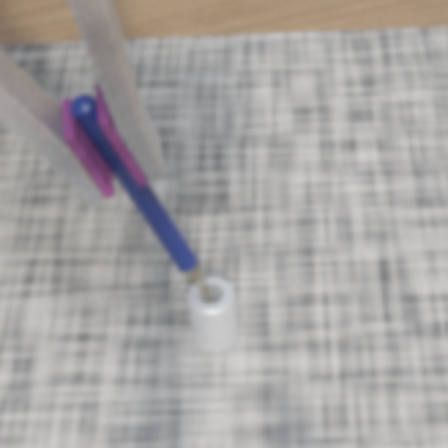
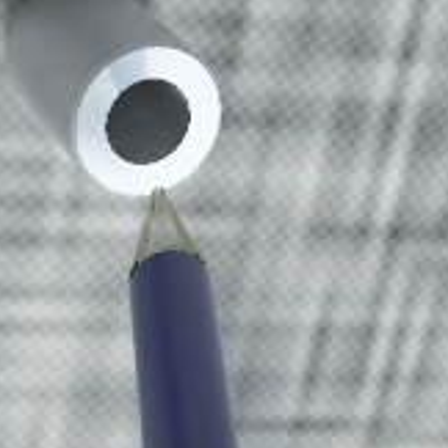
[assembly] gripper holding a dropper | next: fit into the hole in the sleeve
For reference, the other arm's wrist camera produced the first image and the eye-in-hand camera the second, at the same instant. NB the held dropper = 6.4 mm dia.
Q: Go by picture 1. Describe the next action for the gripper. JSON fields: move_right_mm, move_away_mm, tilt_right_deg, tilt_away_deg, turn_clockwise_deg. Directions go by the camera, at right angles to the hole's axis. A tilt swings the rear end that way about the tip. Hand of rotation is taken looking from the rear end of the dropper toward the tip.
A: {"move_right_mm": 0.0, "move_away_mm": 5.1, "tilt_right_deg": 17, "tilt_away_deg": 2, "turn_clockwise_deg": 0}
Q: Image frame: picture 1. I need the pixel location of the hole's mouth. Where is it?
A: (210, 294)
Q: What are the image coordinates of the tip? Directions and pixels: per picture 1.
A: (211, 299)
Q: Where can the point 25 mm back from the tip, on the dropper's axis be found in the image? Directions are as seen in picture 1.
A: (176, 247)
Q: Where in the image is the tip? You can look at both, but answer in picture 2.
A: (158, 193)
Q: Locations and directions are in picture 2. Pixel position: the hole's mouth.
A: (148, 122)
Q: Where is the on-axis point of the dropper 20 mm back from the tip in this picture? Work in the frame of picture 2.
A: (171, 299)
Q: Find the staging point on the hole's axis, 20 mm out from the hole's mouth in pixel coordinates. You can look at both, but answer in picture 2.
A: (237, 211)
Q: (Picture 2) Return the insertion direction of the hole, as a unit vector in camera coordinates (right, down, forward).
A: [-0.31, -0.52, 0.79]
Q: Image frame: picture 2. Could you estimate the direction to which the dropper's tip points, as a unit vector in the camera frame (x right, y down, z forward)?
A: [-0.01, -0.56, 0.83]
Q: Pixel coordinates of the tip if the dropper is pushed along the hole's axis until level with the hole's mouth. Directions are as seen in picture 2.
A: (144, 178)
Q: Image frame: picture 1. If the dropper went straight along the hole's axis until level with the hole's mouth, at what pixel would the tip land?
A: (212, 307)
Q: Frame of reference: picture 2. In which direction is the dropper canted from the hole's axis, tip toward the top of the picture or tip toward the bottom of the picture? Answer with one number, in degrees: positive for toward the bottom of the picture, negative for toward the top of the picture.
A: -1
